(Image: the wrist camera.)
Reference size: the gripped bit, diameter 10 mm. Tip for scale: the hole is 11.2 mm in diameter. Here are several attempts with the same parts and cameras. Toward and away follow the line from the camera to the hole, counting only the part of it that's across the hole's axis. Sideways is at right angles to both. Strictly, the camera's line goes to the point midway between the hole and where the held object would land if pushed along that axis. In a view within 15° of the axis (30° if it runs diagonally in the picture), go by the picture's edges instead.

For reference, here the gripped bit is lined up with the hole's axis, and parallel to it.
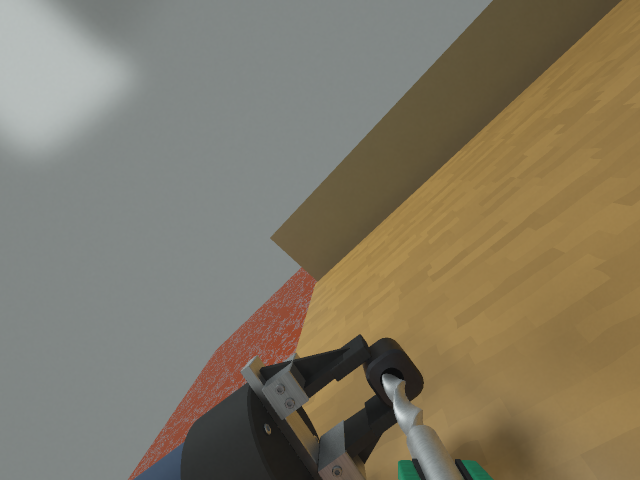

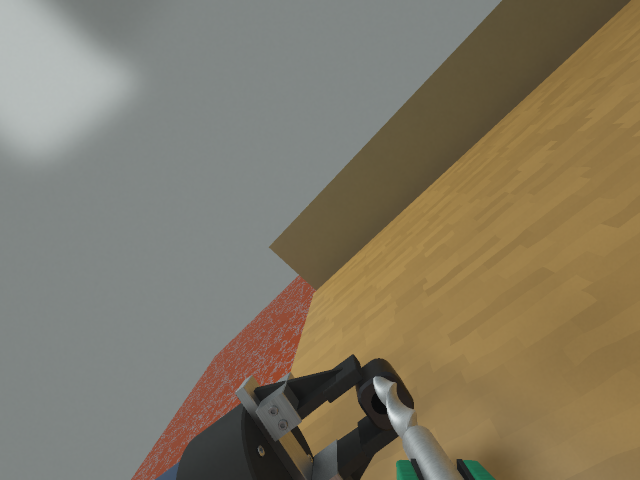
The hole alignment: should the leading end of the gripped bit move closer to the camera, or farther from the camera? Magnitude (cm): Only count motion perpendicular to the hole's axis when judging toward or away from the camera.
Farther, 1.0 cm
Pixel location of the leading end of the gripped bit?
(383, 382)

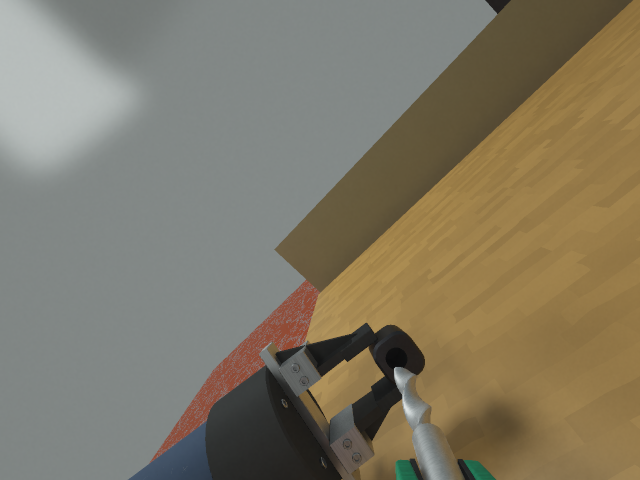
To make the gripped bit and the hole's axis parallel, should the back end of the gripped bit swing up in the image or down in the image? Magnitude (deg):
Up, 6°
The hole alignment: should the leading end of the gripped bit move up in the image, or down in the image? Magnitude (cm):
Up, 0.2 cm
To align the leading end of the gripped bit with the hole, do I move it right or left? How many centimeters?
0.0 cm
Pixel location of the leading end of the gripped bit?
(404, 373)

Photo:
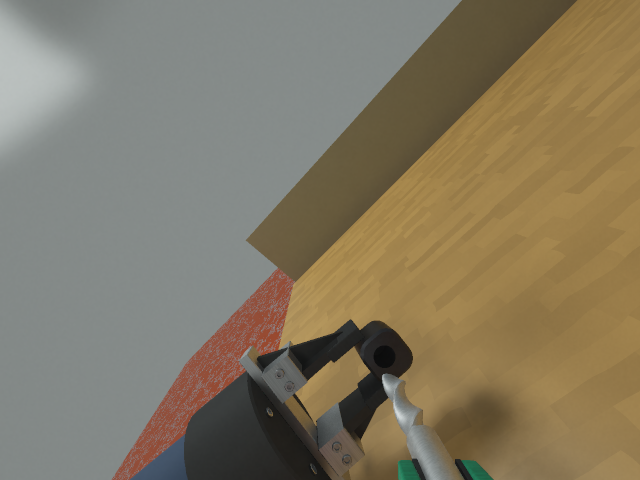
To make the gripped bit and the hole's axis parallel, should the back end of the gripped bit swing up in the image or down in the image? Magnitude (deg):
Up, 1°
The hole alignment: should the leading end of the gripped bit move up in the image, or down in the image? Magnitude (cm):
Up, 0.7 cm
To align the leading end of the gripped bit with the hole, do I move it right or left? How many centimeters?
Left, 0.1 cm
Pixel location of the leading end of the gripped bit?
(392, 380)

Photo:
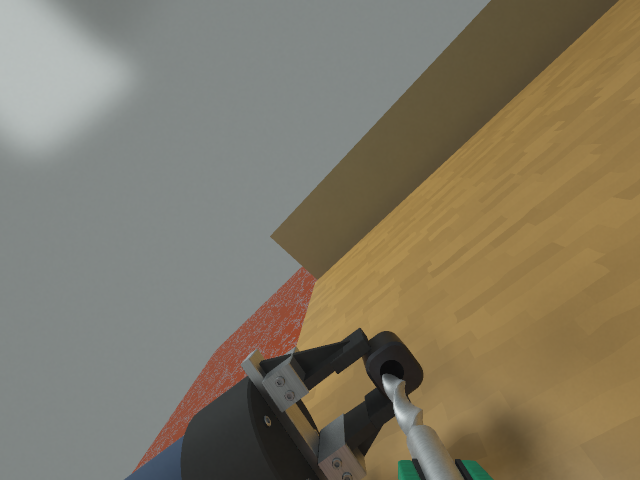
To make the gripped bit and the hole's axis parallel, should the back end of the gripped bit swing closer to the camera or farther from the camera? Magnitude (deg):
0°
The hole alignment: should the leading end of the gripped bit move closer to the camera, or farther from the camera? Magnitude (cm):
Closer, 0.3 cm
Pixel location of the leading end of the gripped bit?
(392, 380)

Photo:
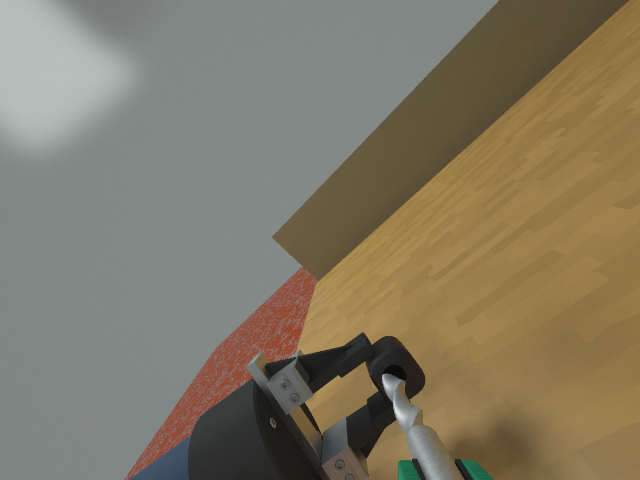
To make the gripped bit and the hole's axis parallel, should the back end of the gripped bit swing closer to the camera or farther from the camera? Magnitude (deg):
0°
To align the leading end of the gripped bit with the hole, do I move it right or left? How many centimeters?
Right, 0.2 cm
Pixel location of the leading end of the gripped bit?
(392, 380)

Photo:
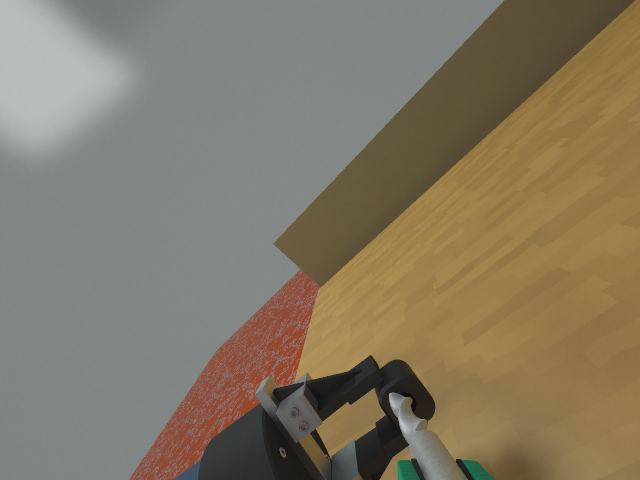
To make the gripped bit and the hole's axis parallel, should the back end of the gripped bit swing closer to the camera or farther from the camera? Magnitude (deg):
Farther, 9°
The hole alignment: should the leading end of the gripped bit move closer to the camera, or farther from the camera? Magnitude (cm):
Farther, 0.5 cm
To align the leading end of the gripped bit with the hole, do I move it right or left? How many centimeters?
Right, 0.1 cm
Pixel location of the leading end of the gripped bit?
(399, 399)

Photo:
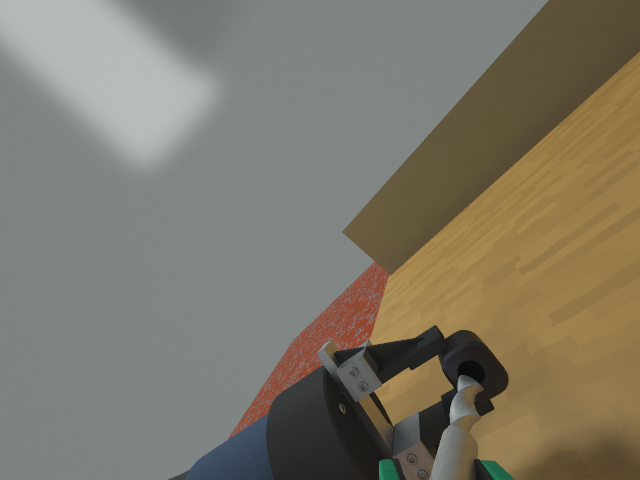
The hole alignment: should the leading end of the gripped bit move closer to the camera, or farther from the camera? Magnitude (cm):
Closer, 0.3 cm
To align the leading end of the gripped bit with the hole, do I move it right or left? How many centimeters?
Right, 0.2 cm
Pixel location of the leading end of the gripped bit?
(470, 383)
